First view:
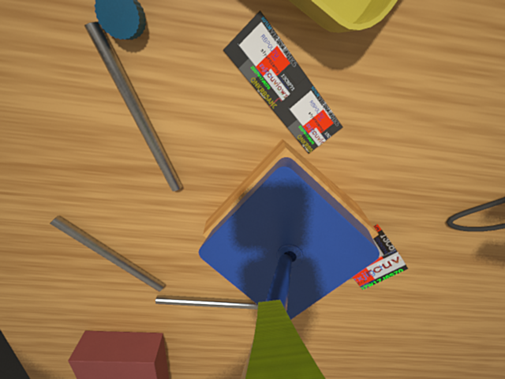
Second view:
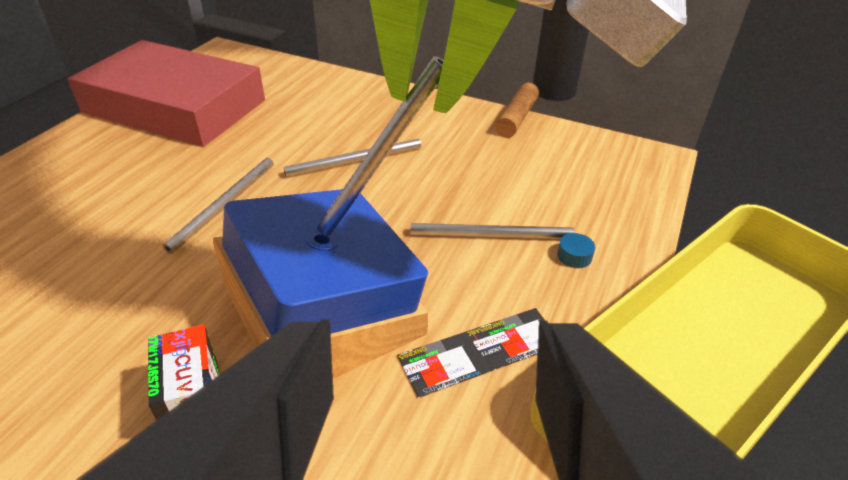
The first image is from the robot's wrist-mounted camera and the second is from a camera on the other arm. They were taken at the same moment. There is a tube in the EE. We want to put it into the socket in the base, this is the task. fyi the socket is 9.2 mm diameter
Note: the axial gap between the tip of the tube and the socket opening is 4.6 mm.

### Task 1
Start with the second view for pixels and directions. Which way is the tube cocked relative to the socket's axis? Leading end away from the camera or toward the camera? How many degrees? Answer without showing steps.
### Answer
Away, 6°
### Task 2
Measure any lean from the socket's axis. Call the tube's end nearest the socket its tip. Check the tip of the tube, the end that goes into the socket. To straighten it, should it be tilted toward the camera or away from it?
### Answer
Toward the camera
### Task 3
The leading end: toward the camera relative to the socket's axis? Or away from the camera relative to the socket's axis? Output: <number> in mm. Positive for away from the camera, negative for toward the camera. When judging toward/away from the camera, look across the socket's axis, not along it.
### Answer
3
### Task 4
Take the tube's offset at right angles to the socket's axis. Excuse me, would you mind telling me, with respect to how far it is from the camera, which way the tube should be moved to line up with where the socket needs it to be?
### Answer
Nearer the camera
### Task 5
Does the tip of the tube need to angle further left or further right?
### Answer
Further right
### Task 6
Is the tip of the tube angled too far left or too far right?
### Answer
Too far left
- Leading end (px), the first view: [285, 261]
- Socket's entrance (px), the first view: [289, 256]
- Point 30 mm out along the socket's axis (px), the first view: [287, 287]
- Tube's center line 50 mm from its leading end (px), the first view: [279, 288]
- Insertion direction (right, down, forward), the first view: [0.16, -0.34, 0.92]
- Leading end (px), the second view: [324, 230]
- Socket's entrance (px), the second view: [322, 239]
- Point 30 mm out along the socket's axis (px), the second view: [329, 193]
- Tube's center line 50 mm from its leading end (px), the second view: [368, 166]
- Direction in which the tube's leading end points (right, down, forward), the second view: [-0.55, 0.65, 0.53]
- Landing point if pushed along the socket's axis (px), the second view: [323, 236]
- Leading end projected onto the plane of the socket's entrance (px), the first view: [285, 257]
